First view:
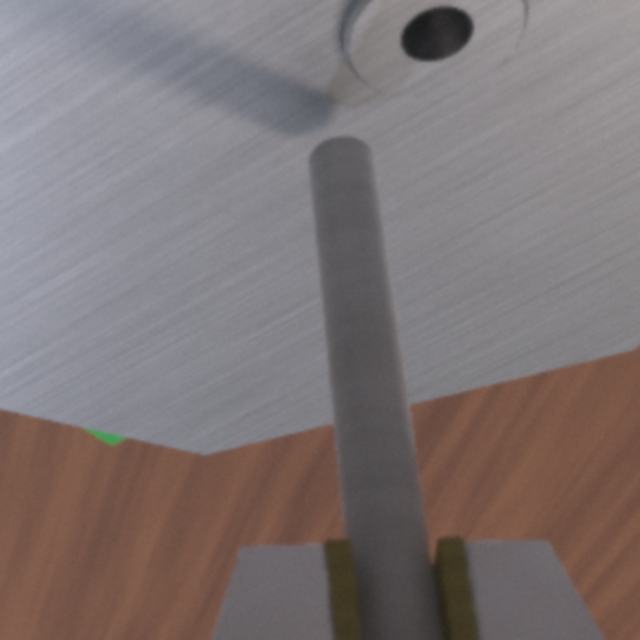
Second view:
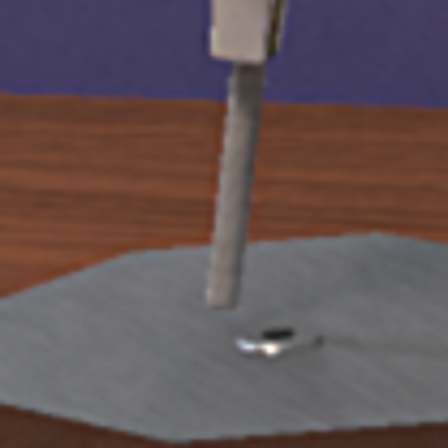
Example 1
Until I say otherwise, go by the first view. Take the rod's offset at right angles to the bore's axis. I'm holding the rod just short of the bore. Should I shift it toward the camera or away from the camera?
I should shift it toward the camera.

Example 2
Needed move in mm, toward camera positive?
7.5 mm

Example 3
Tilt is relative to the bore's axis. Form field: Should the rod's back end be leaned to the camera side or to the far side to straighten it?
The back end should be leaned 11° to the far side.

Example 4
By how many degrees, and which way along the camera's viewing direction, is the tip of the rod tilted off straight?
11° away from the camera

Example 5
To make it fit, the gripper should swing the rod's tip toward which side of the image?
Left

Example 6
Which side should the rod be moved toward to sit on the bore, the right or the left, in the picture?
right
